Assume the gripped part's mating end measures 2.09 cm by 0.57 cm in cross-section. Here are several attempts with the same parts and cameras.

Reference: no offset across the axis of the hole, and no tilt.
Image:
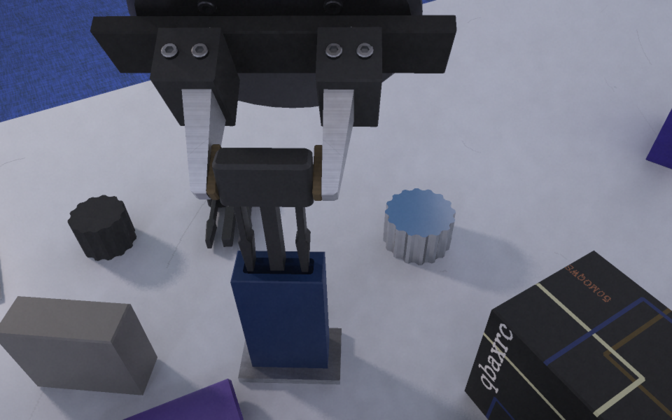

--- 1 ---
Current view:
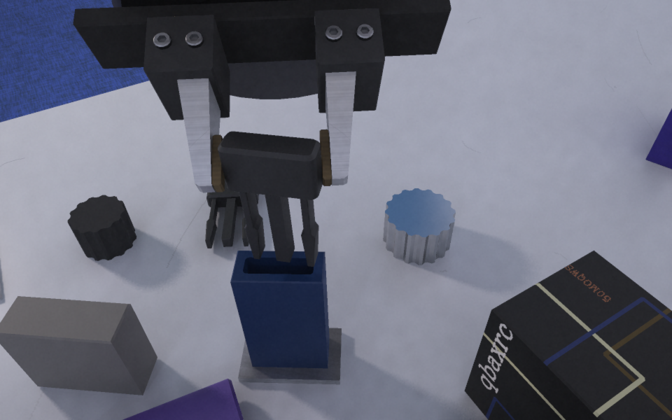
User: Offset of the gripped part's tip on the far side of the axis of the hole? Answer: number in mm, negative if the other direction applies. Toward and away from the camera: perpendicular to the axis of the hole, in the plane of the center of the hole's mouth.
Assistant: -0.5
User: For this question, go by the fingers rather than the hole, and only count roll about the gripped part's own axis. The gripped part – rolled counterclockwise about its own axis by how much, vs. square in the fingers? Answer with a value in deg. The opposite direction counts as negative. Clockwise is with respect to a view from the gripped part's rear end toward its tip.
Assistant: -16
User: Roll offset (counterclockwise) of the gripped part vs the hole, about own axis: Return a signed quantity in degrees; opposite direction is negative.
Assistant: -10
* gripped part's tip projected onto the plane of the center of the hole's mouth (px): (287, 265)

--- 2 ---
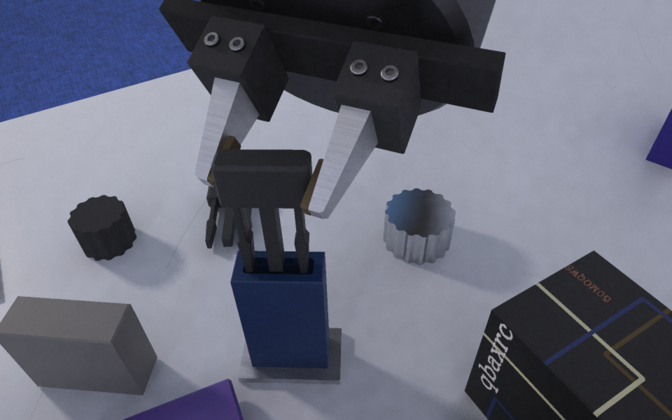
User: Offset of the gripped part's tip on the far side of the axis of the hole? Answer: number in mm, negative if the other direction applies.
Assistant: +0.1
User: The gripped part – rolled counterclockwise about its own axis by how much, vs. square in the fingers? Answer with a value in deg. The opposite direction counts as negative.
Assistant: +21
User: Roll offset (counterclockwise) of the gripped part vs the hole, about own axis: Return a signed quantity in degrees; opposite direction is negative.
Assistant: 0
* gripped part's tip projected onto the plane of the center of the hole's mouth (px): (277, 265)

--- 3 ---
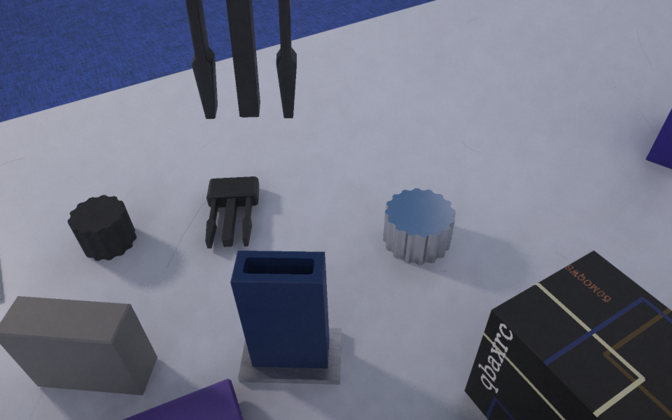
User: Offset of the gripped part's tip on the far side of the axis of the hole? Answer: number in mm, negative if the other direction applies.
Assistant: -5.6
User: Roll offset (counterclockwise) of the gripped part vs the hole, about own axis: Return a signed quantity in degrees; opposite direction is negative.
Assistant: +6
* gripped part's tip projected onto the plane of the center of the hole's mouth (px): (277, 280)

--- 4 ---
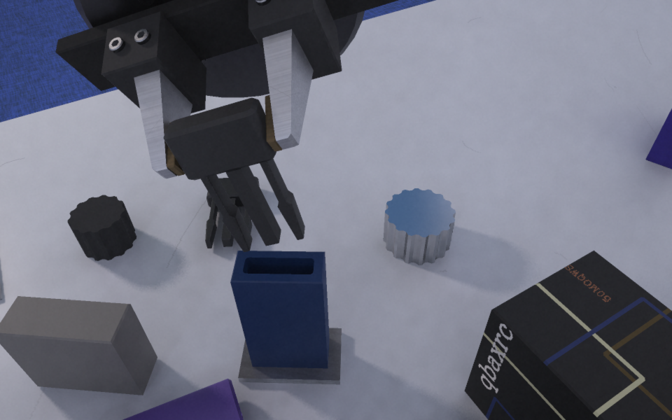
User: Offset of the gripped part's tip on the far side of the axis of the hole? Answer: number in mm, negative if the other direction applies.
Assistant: 0.0
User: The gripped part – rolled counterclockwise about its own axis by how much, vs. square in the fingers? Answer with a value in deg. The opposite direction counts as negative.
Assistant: +2
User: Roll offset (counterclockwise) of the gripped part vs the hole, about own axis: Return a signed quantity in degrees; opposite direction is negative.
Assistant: +2
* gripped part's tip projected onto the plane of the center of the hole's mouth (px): (278, 265)

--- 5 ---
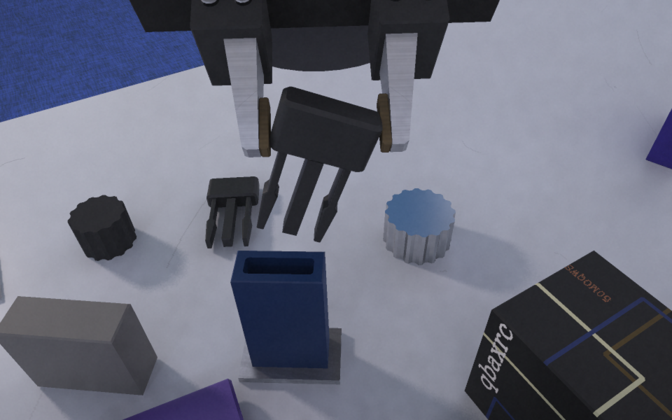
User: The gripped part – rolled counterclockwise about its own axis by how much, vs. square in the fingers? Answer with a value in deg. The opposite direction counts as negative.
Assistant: -4
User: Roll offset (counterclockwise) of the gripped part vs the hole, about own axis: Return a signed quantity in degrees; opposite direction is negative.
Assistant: +1
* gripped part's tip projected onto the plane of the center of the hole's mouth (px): (293, 264)

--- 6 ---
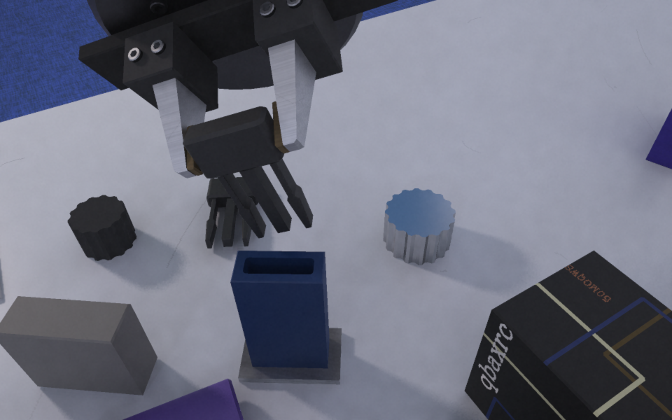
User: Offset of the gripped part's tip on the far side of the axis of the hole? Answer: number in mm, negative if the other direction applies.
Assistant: +13.0
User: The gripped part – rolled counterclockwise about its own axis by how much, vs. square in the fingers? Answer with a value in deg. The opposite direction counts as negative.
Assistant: 0
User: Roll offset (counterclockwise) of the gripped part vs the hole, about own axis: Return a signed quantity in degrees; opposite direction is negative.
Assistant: -1
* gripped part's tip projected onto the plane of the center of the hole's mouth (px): (286, 234)

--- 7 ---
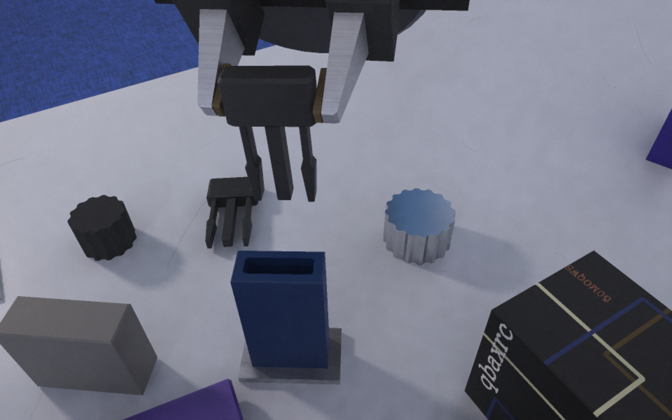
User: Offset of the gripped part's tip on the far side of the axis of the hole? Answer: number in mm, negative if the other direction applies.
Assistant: +15.9
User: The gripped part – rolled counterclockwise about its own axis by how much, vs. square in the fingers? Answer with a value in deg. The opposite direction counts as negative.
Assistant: +6
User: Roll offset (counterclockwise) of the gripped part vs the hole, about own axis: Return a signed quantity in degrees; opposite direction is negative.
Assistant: -3
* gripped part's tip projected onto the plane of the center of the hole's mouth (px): (289, 227)
